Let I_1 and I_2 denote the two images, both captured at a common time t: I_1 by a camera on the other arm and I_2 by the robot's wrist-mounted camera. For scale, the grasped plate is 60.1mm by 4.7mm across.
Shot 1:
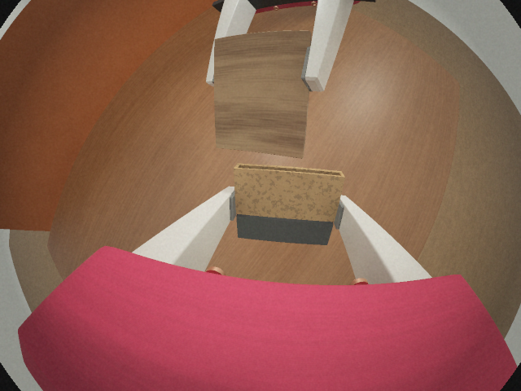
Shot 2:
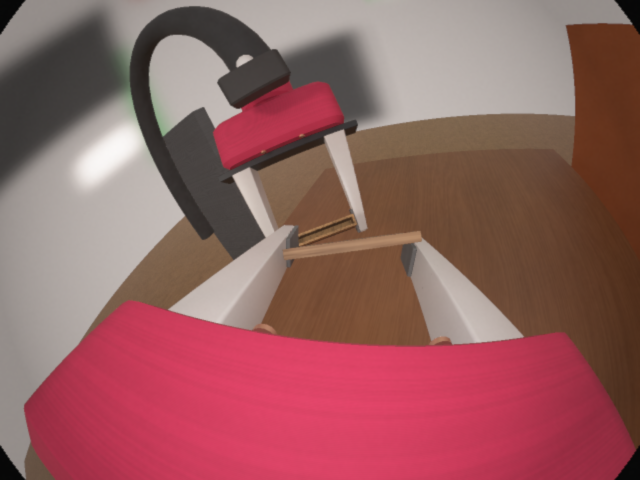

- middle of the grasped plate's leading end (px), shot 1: [257, 151]
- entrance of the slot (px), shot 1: [289, 169]
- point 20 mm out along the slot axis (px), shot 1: [292, 135]
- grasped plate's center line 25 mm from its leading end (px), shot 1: [257, 113]
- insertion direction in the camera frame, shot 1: [-0.01, 0.87, 0.49]
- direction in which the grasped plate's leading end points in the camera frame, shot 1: [-0.02, 0.87, 0.49]
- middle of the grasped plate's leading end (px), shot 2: [349, 243]
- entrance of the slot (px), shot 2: [316, 233]
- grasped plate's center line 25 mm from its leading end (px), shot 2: [350, 243]
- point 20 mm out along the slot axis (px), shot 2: [312, 232]
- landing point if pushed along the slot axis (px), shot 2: [349, 242]
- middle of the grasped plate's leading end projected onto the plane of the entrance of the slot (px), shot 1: [257, 158]
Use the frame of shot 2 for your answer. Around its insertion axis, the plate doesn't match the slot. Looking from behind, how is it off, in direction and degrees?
Clockwise by 12.7°
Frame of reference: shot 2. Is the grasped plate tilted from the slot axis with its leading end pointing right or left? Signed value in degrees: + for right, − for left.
0.4
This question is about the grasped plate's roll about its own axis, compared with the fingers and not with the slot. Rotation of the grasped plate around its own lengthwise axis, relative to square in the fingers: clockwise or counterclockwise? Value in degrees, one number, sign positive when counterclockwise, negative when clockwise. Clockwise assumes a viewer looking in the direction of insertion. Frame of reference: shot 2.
11.9
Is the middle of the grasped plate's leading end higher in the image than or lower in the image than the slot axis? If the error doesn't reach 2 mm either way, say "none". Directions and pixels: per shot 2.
lower
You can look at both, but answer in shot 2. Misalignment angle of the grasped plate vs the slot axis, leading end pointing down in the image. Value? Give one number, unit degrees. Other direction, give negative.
-0.2
